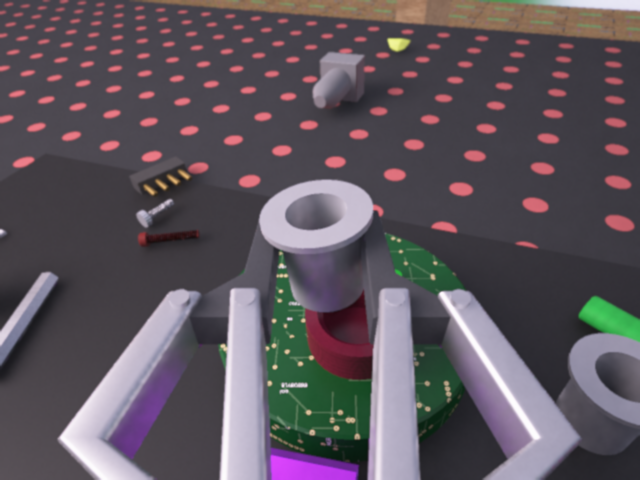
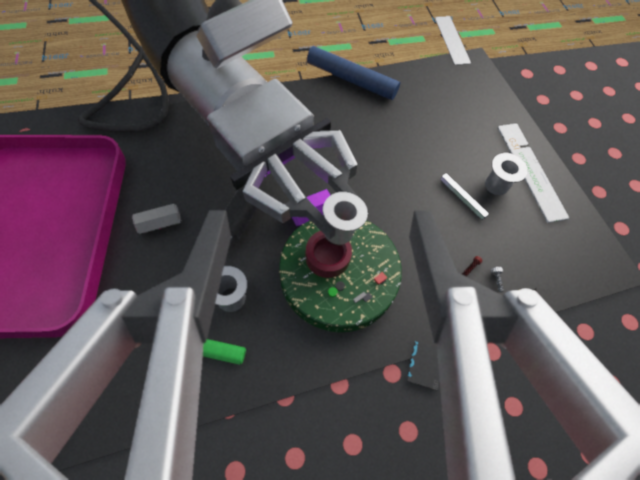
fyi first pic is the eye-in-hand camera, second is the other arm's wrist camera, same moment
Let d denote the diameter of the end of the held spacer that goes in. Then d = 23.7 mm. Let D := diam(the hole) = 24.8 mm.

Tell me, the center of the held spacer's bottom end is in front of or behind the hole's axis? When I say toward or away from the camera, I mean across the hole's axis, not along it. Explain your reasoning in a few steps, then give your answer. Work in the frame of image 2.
Image 2: bottom at [338, 231], hole at [329, 249]
Image 1: bottom at [328, 283], hole at [357, 311]
Let g be the gap along the axis, d the offset away from image 2's camera, and s the offset to the right in image 2
s ≈ 5.0 mm
In image 2 it looks 15.5 mm out along the axis: 0.45 g + 0.89 d - 0.01 s = 15.5
In image 1 it looks 8.3 mm out along the axis: 0.63 g - 0.57 d + 0.52 s = 8.3
Solving: g = 17.1 mm, d = 8.8 mm
Answer: Behind

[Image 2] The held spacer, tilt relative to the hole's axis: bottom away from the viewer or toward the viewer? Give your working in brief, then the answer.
If it were straight, the held spacer would be seen about 29° from end-on
It's seen about 32° from end-on
Its back end leans 32 - 29 = 3° away from the viewer, so its bottom points toward the viewer
Answer: Toward

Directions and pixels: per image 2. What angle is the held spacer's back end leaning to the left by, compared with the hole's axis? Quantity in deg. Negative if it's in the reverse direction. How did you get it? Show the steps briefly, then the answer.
Bottom at [338, 231]
20 mm back along its center line: [343, 217]
If it were straight, that would be at [340, 217]
The difference has a component of 2.2 px to the right
At about 1.36 px/mm, that's 2.2 / 1.36 = 1.6 mm
Its back end leans asin(1.6 / 20) = 5° that way, so its bottom points to the left
Answer: -5

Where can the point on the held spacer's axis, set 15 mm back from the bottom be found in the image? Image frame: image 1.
[322, 249]

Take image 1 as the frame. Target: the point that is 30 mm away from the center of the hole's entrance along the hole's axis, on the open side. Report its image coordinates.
[358, 248]

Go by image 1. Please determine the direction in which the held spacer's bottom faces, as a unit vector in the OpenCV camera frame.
[0.13, 0.76, 0.63]

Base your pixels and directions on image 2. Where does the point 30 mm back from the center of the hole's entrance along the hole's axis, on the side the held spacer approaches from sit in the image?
[331, 231]

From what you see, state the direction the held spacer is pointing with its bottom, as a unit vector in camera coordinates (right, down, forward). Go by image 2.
[-0.13, 0.48, 0.87]

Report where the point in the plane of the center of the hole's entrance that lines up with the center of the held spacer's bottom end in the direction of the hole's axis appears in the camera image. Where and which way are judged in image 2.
[336, 241]

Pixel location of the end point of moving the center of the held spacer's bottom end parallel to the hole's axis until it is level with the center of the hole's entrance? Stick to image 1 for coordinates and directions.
[329, 317]

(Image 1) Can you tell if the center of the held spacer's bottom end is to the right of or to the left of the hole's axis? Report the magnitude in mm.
9.9 mm left

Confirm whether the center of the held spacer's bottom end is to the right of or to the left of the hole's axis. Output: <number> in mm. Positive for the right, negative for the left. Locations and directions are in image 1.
-9.9
